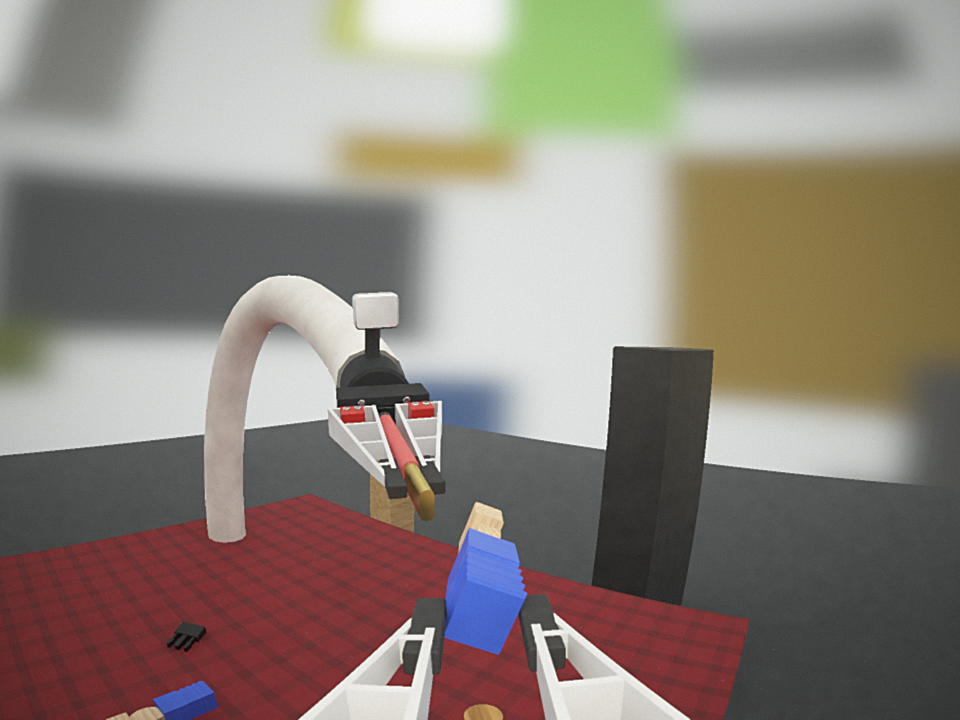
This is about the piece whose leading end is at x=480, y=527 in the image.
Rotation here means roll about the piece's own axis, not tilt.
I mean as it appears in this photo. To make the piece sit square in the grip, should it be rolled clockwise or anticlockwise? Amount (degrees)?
23° anticlockwise

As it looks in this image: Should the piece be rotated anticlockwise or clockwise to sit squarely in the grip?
Anticlockwise

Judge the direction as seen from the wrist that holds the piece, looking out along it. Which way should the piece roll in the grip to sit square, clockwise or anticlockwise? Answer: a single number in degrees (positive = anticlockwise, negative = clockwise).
23

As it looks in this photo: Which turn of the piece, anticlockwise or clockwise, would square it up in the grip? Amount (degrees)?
23° anticlockwise
